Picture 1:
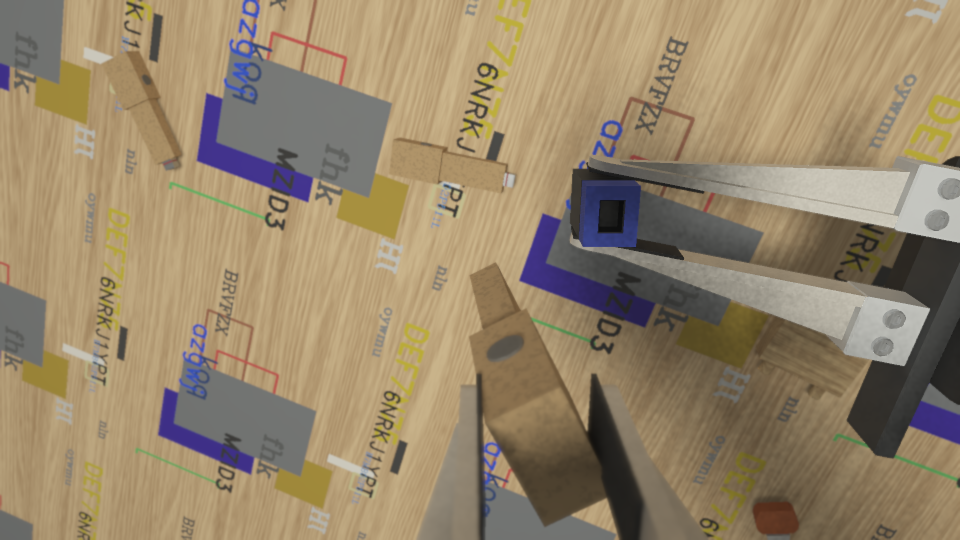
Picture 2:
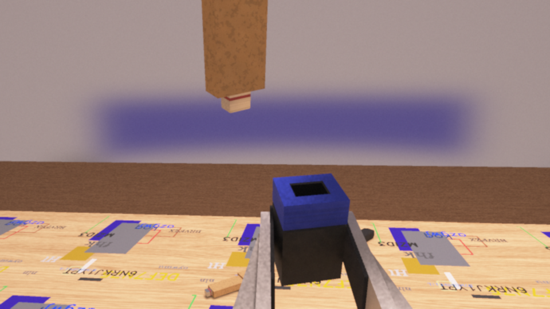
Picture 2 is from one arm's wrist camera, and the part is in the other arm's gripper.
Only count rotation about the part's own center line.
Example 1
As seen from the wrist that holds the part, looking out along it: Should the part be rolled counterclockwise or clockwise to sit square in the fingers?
clockwise
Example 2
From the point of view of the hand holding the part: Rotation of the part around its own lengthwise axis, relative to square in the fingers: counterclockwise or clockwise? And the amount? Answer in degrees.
26.5° counterclockwise
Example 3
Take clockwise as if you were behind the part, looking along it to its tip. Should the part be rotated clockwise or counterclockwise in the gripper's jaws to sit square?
clockwise
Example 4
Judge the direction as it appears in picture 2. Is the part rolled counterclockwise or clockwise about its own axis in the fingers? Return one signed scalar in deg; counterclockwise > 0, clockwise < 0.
26.5
